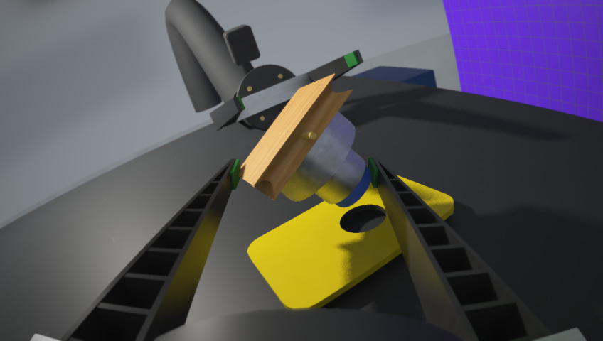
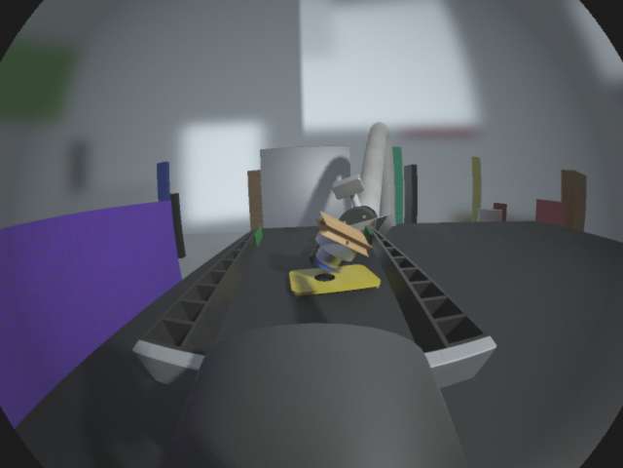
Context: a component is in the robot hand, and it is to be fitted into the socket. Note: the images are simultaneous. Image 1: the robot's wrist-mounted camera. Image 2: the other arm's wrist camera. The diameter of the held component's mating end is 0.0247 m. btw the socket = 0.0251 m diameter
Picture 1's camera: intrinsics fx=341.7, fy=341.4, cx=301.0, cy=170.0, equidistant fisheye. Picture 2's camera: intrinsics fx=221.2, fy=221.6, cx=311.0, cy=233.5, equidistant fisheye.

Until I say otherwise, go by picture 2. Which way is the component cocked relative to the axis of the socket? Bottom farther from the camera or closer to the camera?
farther
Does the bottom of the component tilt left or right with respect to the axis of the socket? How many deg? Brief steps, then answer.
Bottom at (323, 265)
30 mm back along its center line: (337, 243)
If it were straight, that would be at (323, 239)
The difference has a component of 13.9 px right
At about 0.91 px/mm, that's 13.9 / 0.91 = 15.3 mm
Its top leans asin(15.3 / 30) = 31° that way, so its bottom points left
Answer: left, 31°
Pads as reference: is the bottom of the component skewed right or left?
left
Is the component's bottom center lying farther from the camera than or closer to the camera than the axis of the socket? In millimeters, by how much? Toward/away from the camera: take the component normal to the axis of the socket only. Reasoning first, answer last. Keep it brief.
Picture 2: bottom at (323, 265), socket at (324, 277)
Picture 1: bottom at (354, 188), socket at (362, 217)
Let g be the gap along the axis, d the offset away from picture 2's camera, and s the offset to the right in picture 2
s ≈ -1.1 mm
In picture 2 it looks 13.6 mm out along the axis: 0.93 g + 0.38 d = 13.6
In picture 1 it looks 15.7 mm out along the axis: 0.83 g - 0.53 d - 0.17 s = 15.7
Solving: g = 16.2 mm, d = -3.9 mm
Answer: closer, 3.9 mm
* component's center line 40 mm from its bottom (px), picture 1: (295, 140)
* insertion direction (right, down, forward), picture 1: [0.30, 0.87, 0.39]
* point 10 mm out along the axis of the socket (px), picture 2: (324, 269)
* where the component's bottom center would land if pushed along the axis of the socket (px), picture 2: (323, 278)
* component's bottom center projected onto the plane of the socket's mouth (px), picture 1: (361, 213)
